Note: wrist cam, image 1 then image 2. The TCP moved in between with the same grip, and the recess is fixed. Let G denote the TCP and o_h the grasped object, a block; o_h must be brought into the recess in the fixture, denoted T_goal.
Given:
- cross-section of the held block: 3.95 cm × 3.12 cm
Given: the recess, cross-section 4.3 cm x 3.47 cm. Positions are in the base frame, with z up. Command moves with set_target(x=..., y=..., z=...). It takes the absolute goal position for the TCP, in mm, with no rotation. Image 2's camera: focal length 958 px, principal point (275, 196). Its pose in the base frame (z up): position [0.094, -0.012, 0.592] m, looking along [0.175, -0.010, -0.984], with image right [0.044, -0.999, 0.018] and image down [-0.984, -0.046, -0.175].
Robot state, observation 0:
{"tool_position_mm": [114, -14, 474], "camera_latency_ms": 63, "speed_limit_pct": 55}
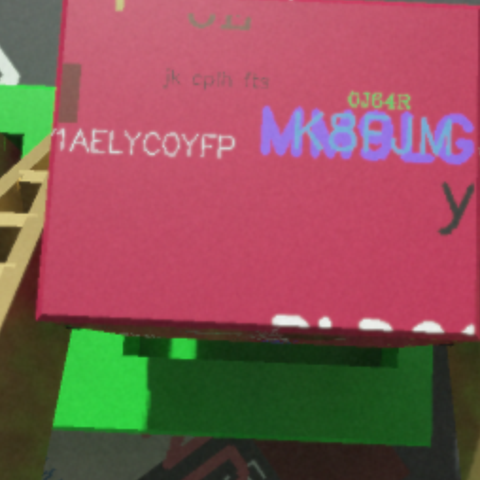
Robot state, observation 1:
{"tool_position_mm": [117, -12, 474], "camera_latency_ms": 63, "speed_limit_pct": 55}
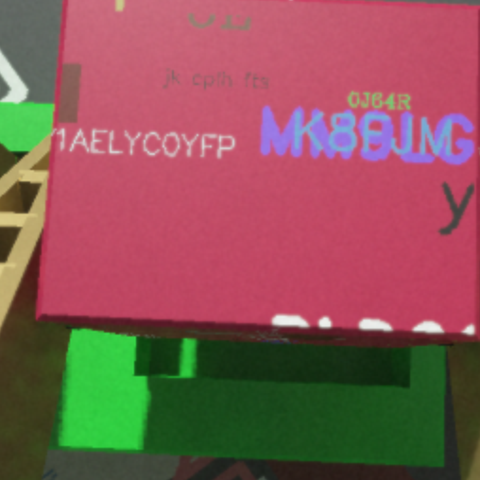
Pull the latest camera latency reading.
63 ms
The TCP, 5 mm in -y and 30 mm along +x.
set_target(x=147, y=-17, z=474)
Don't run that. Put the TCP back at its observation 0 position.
set_target(x=114, y=-14, z=474)
